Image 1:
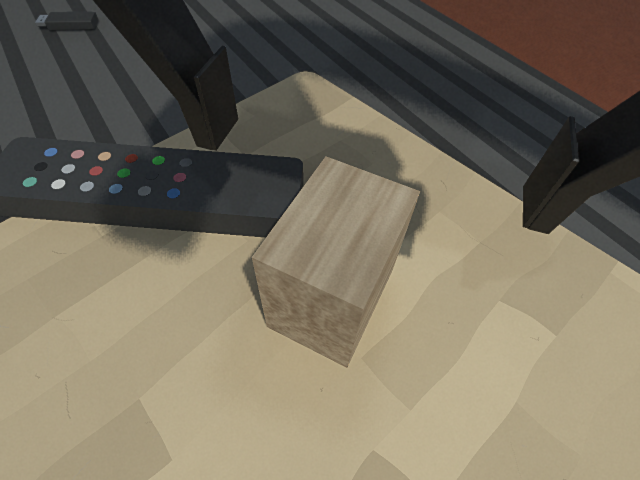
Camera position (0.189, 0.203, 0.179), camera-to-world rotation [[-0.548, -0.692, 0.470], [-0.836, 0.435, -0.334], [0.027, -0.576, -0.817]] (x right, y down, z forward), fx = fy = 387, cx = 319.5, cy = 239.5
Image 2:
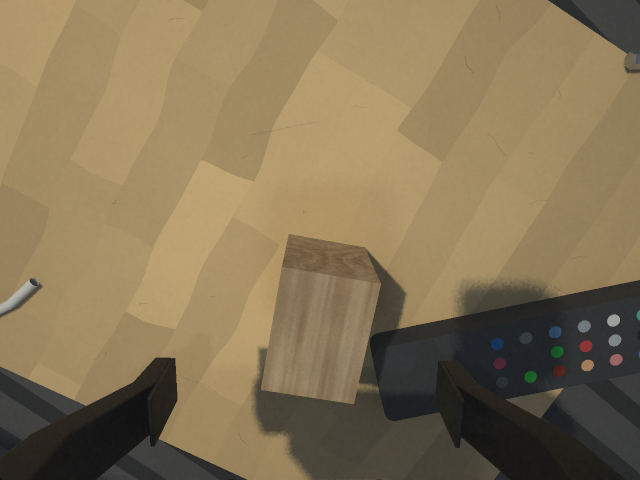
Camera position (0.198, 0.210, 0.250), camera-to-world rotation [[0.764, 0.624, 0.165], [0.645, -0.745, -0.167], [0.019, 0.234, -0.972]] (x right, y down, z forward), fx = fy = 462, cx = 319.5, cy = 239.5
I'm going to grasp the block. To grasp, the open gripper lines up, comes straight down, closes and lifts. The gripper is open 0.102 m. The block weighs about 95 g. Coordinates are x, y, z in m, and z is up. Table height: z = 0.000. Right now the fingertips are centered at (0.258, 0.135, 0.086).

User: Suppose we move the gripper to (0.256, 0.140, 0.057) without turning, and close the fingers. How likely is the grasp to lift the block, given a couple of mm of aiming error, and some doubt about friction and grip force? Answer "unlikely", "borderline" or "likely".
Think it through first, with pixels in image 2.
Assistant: Open fingertips: (197, 336) and (423, 338)
Their height above the table: 0.057 m
Way in: clear.
The fingers overlap it by 0.006 m from their tips.
Width at the pads: 0.045 m
Once gripped, the pads press on it about 5° from head-on.
Weight: about 95 g
Center of mass: (318, 310), 0.003 m horizontally from the middle of where it's gripped
The pads can hold that.
Answer: likely

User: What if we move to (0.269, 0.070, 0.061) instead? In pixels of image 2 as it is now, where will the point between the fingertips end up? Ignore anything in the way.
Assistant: (236, 460)

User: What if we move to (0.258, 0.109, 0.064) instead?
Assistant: (269, 396)

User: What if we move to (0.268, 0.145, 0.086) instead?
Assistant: (343, 376)

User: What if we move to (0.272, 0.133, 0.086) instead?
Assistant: (330, 403)

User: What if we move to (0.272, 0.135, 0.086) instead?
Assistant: (333, 399)

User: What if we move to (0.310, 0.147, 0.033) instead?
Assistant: (398, 368)

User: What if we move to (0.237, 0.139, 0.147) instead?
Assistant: (251, 448)
